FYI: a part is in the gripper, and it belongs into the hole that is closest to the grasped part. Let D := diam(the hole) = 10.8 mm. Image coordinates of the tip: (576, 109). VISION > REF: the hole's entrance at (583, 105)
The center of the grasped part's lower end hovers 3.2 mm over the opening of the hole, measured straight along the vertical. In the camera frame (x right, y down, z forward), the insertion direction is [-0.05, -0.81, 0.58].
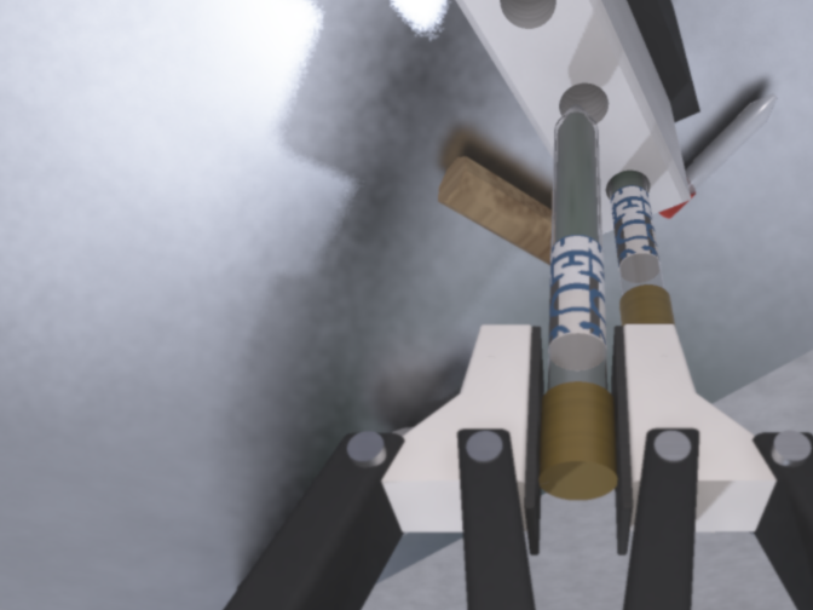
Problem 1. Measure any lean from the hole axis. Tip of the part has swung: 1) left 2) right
2
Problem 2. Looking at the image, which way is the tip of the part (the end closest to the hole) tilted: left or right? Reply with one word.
right
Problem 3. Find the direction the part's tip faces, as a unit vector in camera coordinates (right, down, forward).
[0.00, -0.80, 0.60]
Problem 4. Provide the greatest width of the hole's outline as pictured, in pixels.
50 px
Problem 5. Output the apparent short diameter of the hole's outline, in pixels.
44 px
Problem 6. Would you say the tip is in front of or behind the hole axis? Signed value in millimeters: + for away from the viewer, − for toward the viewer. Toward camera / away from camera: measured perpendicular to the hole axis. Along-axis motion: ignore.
-1.6
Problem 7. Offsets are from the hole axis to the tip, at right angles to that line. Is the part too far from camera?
No
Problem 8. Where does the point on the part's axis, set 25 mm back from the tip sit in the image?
(576, 183)
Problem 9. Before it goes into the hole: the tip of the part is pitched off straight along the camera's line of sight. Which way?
Away from the lens
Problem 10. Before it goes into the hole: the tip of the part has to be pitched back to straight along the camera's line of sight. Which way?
Toward the lens
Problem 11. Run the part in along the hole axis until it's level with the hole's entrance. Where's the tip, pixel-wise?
(575, 100)
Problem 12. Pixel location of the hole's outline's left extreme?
(559, 108)
